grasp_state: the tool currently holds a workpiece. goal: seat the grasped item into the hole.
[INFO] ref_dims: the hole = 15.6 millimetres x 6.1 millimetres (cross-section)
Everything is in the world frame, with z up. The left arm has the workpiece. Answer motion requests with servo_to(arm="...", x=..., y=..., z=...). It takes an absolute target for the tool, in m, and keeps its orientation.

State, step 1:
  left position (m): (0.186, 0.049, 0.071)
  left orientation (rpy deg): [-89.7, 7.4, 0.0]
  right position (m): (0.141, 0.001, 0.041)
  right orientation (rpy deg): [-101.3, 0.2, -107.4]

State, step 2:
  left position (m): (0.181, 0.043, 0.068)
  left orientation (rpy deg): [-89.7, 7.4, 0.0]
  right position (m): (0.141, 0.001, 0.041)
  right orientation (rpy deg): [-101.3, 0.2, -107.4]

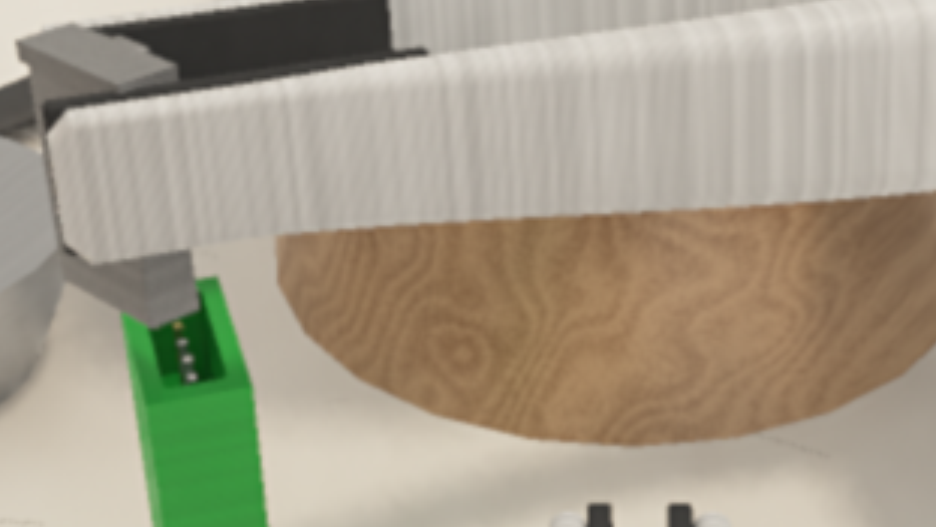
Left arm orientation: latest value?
[-89.7, 7.4, 0.0]

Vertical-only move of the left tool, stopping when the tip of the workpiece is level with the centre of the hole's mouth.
servo_to(arm="left", x=0.181, y=0.043, z=0.061)

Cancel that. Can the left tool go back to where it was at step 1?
servo_to(arm="left", x=0.186, y=0.049, z=0.071)
